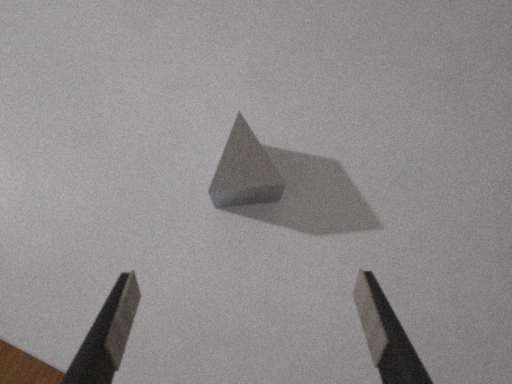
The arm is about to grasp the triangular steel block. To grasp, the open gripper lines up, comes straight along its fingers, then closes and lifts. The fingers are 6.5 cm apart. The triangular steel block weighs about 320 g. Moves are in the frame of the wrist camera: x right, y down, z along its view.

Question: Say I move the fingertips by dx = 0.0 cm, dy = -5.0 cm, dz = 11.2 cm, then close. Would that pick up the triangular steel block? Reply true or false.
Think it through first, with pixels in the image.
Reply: Open fingertips: (199, 154) and (303, 154)
Their height above the table: 1.8 cm
Way in: clear.
The fingers overlap it by 3.9 cm from their tips.
Width at the pads: 3.9 cm
Once gripped, the pads press on it head-on.
Weight: about 320 g
Center of mass: (244, 173)
The pads can hold that.
Answer: true

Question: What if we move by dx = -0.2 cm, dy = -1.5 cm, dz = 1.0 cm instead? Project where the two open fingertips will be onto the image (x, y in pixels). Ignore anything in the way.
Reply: (141, 229) and (340, 228)

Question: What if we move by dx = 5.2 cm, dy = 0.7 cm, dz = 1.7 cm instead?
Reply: (304, 290) and (488, 289)

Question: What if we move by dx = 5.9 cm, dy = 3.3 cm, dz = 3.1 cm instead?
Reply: (319, 347) and (485, 345)

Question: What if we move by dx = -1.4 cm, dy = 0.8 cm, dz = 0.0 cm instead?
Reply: (92, 311) and (310, 309)

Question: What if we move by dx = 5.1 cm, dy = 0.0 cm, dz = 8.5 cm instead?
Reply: (285, 241) and (403, 241)

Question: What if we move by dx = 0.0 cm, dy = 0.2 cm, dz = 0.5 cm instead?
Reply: (143, 285) and (351, 283)

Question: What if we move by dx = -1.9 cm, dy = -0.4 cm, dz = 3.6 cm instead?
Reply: (122, 250) and (284, 249)
